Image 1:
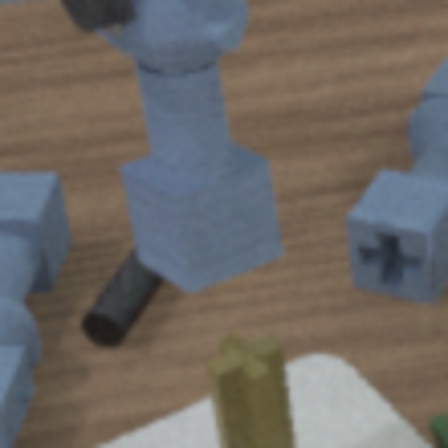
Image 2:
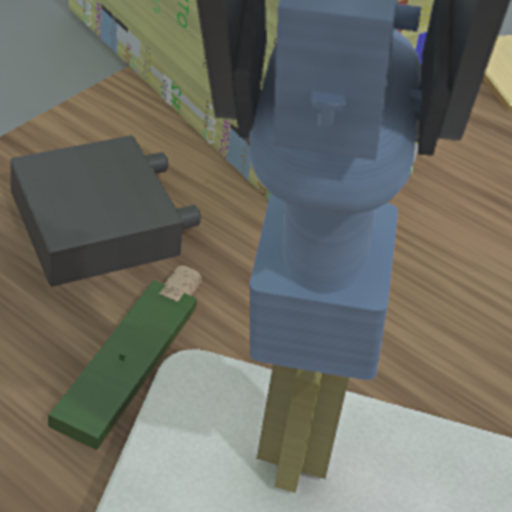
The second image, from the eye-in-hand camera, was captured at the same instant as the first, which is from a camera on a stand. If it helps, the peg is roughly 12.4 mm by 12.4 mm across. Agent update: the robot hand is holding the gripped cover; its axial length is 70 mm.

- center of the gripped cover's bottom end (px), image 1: (210, 258)
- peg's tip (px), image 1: (243, 347)
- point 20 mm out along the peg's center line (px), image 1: (229, 250)
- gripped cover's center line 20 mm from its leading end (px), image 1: (191, 146)
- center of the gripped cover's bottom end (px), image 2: (320, 317)
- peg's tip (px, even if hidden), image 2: (316, 344)
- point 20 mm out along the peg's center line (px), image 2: (335, 252)
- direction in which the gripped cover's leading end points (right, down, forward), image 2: [0.00, 0.74, 0.67]
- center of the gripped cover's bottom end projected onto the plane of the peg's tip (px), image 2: (307, 381)
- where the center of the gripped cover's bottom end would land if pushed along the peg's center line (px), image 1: (221, 324)
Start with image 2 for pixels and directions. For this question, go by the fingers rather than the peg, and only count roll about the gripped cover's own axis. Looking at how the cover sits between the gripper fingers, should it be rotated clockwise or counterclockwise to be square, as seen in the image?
Counterclockwise
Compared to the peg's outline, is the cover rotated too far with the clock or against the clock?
against
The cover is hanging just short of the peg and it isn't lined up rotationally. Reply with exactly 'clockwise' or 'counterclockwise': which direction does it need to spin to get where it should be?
clockwise
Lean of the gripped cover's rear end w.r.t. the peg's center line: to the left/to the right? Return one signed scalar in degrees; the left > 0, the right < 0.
+4
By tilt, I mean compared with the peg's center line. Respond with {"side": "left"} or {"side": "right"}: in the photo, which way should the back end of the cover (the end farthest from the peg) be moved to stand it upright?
{"side": "right"}
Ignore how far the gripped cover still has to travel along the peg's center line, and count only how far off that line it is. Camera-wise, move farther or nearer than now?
Farther
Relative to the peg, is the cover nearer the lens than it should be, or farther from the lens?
Nearer
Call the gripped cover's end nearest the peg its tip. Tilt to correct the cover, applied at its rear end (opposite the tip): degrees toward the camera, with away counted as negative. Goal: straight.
-10°
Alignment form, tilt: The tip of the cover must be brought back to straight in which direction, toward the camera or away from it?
The tip must be brought back 10° toward the camera.
